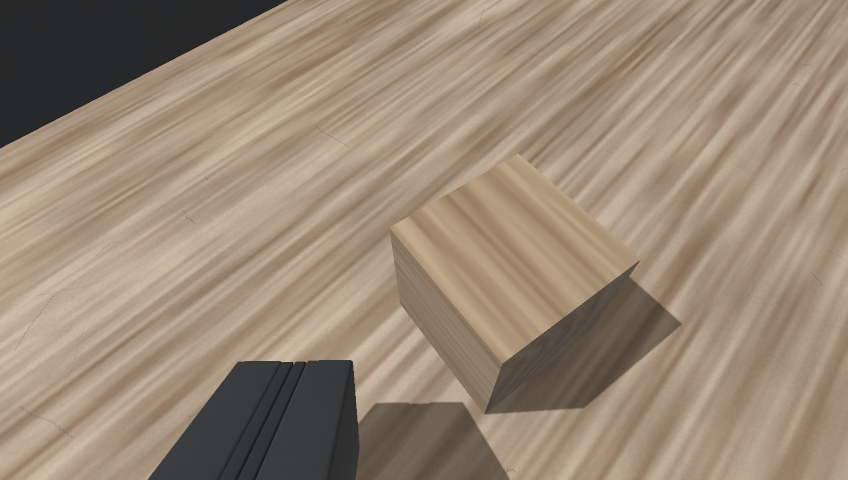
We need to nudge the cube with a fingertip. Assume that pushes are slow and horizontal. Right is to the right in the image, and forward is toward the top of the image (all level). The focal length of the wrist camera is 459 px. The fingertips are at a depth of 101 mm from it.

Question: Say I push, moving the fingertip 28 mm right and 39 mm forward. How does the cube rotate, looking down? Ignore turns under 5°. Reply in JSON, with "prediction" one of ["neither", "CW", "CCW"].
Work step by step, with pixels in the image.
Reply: The push goes from [300, 407] to [425, 255].
In the image, it goes mostly up.
The center of mass is at [501, 285]. Projected to the push's height, it's at [505, 268].
The push's line passes left of the center of mass.
Pushing up, left of the center of mass, turns it clockwise.
Answer: {"prediction": "CW"}

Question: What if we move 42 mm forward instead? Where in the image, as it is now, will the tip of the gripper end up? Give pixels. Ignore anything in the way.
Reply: [323, 247]
